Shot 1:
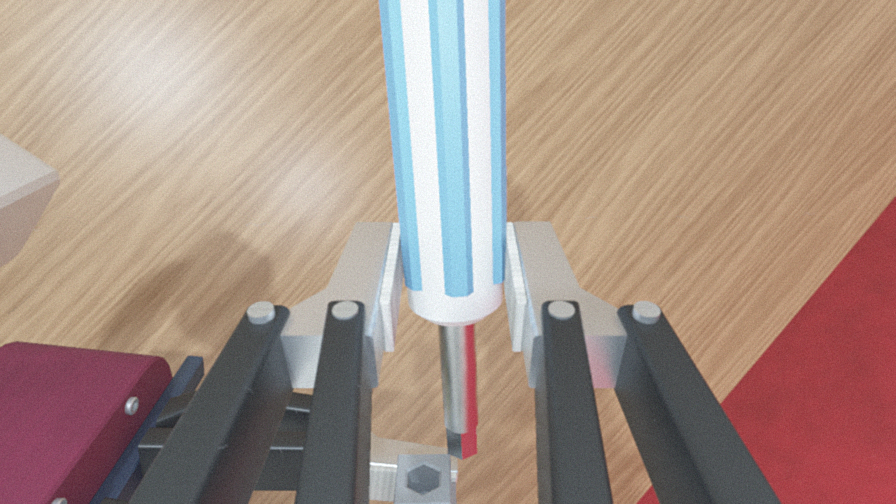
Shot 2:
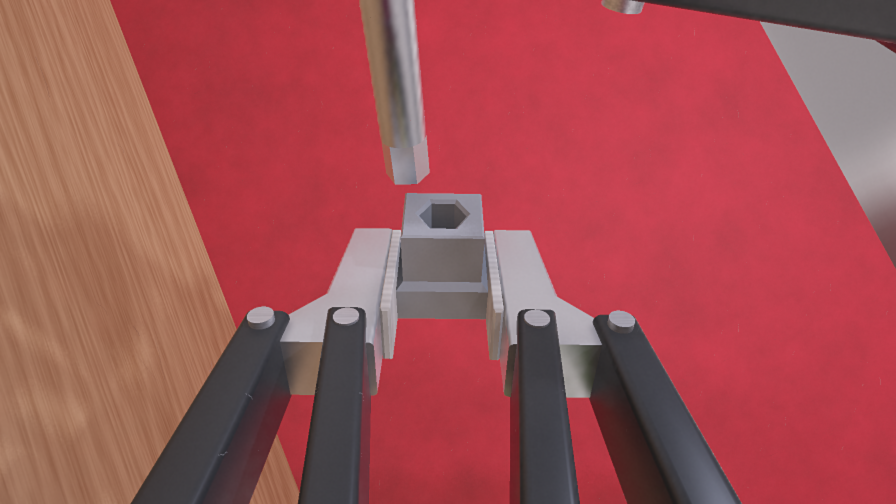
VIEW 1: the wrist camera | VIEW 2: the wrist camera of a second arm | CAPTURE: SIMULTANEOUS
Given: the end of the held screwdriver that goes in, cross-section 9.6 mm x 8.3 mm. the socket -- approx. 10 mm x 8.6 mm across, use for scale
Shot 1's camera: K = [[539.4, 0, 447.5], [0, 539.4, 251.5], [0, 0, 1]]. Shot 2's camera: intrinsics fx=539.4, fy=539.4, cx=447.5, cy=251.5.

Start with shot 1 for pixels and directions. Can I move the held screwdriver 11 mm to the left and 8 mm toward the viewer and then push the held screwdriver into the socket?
No. Swing the held screwdriver's rear end 2° to the right and 4° toward the viewer, pivoting on its tip. Roll it 2° anticlockwise, as seen from its rear end. Then make that move, and slide it straight in.
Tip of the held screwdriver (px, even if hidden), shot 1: [462, 448]
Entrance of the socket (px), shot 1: [423, 477]
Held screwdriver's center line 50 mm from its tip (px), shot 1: [455, 292]
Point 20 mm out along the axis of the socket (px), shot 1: [421, 422]
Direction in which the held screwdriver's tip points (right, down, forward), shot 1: [0.05, 0.91, 0.40]
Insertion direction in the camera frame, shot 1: [0.01, 0.89, 0.46]
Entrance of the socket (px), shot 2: [443, 213]
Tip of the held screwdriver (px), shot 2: [408, 175]
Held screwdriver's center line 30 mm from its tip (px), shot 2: [391, 39]
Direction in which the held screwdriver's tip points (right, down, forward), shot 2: [0.05, 0.72, 0.69]
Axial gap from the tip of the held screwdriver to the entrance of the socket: 2 mm
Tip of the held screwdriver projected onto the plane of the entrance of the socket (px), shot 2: [408, 183]
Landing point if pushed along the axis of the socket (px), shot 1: [462, 454]
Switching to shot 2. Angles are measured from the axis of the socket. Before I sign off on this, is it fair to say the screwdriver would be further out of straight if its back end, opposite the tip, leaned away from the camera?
No
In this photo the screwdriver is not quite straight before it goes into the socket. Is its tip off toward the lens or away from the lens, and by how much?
Away from the lens, 2°
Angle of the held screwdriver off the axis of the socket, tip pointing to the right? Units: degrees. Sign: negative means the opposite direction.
4
